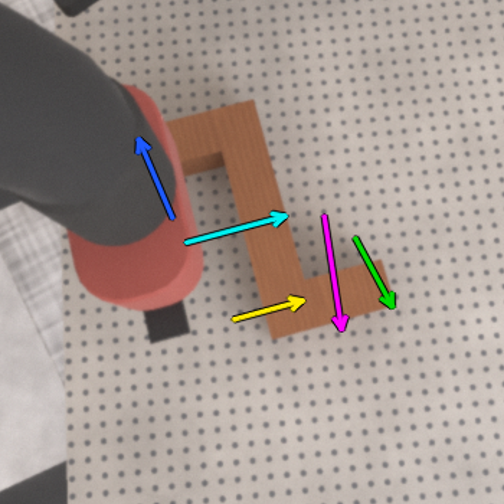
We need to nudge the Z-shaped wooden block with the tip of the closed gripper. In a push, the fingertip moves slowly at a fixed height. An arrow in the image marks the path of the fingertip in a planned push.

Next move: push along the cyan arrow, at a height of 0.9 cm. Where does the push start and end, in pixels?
From (186, 242) to (284, 216)

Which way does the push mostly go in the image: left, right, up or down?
right

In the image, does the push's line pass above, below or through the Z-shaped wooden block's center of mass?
Through it

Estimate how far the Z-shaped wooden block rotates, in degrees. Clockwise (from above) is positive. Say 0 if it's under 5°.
0
